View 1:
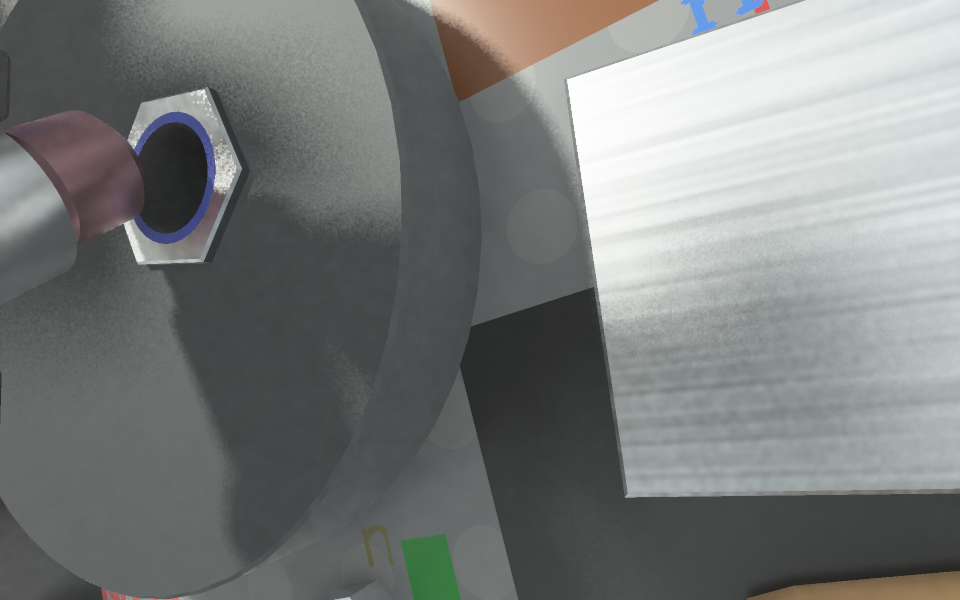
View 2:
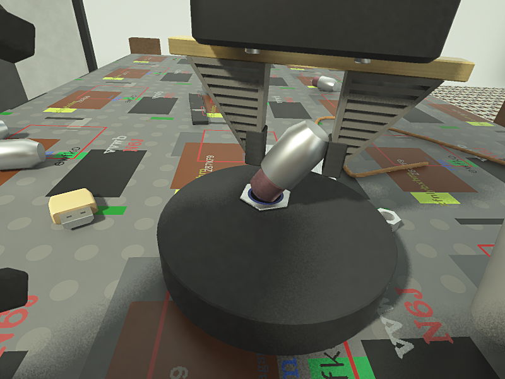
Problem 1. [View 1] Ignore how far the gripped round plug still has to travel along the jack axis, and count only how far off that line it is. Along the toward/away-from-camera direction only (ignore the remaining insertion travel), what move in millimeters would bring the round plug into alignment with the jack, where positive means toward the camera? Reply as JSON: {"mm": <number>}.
{"mm": 5.7}

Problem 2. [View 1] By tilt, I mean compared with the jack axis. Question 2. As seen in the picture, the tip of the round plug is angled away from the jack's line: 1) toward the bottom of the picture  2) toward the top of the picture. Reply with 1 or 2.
2

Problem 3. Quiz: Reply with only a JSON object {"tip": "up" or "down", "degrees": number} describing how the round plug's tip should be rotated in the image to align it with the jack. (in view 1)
{"tip": "down", "degrees": 30.8}

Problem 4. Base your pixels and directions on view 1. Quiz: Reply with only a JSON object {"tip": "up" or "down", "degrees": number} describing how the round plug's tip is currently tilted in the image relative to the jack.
{"tip": "up", "degrees": 30.8}
